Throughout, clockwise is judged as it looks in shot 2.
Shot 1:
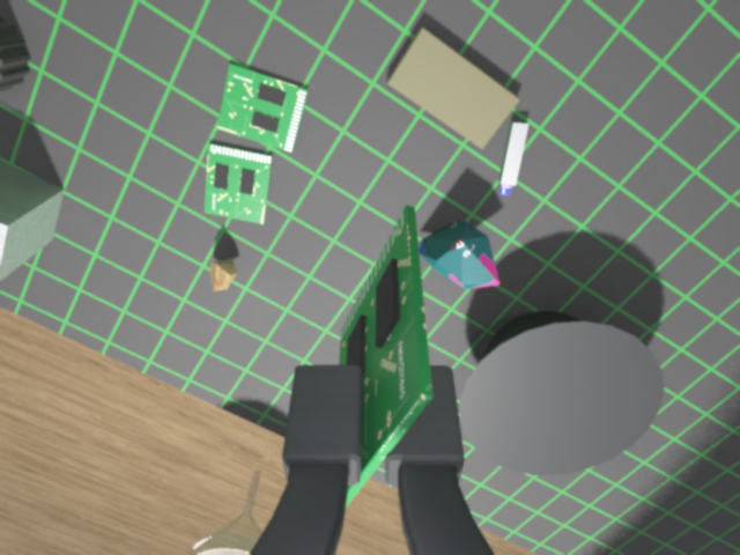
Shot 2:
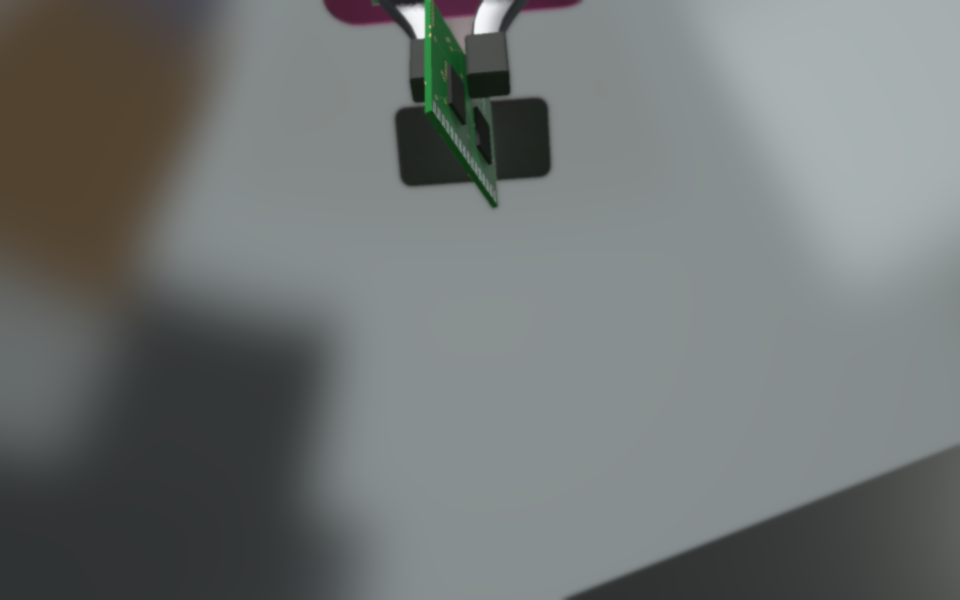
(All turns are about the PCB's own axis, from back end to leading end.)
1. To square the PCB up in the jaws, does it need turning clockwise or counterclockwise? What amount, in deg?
Clockwise, 21.6 deg

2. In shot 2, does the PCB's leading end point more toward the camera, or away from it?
Toward
